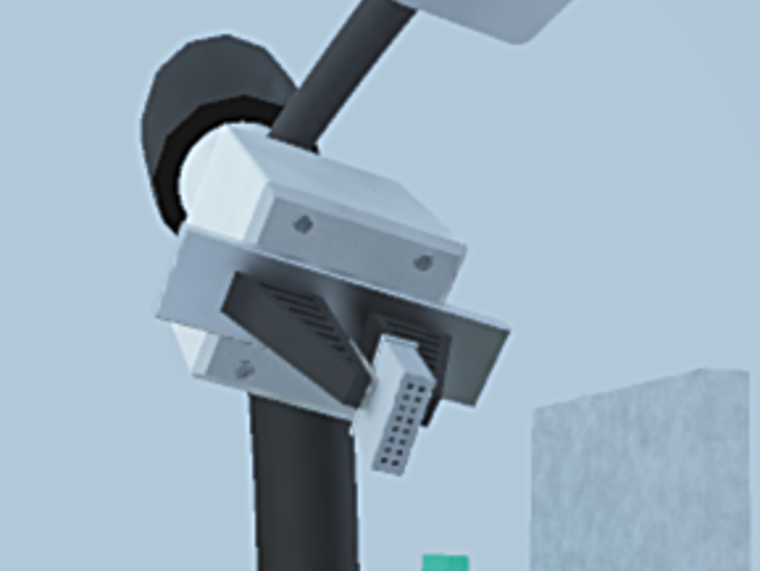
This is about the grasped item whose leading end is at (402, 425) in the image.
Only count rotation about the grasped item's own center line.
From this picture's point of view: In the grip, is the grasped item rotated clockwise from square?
no
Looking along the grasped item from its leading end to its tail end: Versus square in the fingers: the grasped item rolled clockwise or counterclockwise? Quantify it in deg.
counterclockwise, 4°
